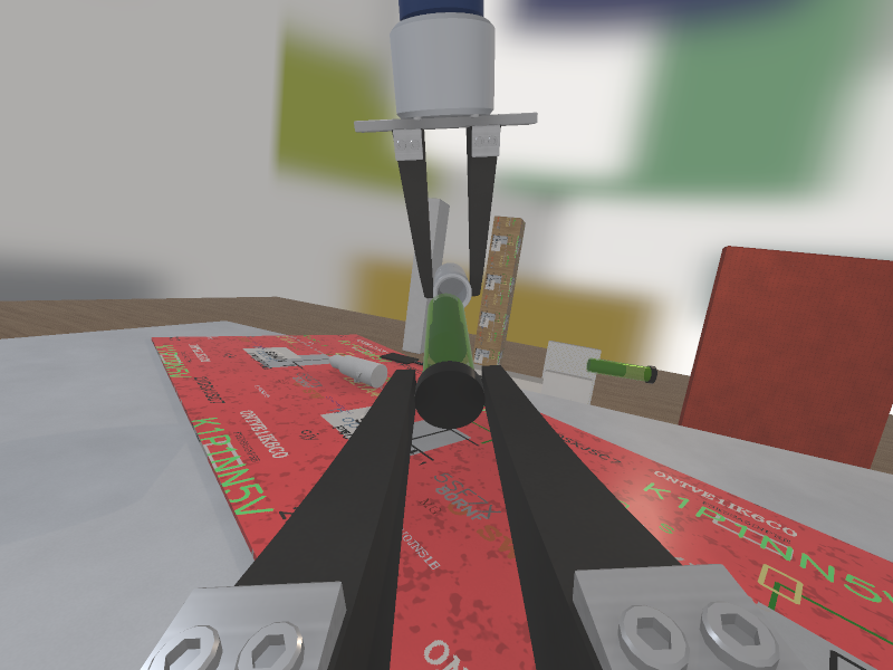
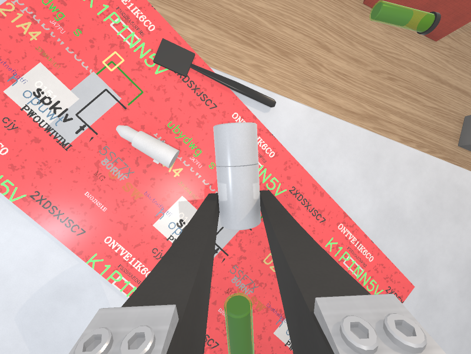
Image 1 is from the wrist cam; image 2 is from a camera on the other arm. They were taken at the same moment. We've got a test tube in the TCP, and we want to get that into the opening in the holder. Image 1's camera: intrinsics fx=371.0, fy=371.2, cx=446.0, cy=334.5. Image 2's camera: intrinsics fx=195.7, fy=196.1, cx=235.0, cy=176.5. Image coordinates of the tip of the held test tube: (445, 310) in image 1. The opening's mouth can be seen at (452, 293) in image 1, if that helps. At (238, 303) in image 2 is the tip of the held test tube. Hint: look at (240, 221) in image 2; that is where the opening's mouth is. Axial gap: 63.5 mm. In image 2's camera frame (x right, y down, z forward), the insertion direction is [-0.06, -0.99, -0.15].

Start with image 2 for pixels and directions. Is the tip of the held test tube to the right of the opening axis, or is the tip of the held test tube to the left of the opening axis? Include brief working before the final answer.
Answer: Tip at (238, 303), opening at (240, 221)
Gap along the axis ≈ 63.5 mm
Pushed straight in, it lands at (232, 223)
Its miss has a component of 7.8 px left
Scale that way ≈ 1.39 px/mm
Offset = 7.8 / 1.39 = 5.6 mm
=> Left
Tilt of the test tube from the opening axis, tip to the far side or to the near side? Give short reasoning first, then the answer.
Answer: Tip at (238, 303)
30 mm back along its center line: (240, 333)
If it were straight, that would be at (240, 338)
The difference has a component of 4.6 px to the far side
At about 1.2 px/mm, that's 4.6 / 1.2 = 3.8 mm
Its rear end leans asin(3.8 / 30) = 7° that way, so its tip points to the near side
=> Near side
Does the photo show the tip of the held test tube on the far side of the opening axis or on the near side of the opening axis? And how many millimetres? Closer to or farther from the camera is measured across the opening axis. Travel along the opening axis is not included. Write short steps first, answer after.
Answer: Tip at (238, 303), opening at (240, 221)
Gap along the axis ≈ 63.5 mm
Pushed straight in, it lands at (232, 223)
Its miss has a component of 1.5 px to the near side
Scale that way ≈ 0.53 px/mm
Offset = 1.5 / 0.53 = 2.8 mm
=> 2.8 mm to the near side
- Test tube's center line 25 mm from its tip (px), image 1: (446, 327)
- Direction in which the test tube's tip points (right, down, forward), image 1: [-0.02, -0.42, 0.91]
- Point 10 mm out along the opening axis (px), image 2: (241, 234)
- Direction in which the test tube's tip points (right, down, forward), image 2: [-0.06, -0.96, -0.27]
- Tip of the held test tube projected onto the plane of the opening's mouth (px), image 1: (444, 289)
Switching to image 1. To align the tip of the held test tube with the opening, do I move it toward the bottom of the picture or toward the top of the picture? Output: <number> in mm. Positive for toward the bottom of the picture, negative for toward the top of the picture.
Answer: 2.6
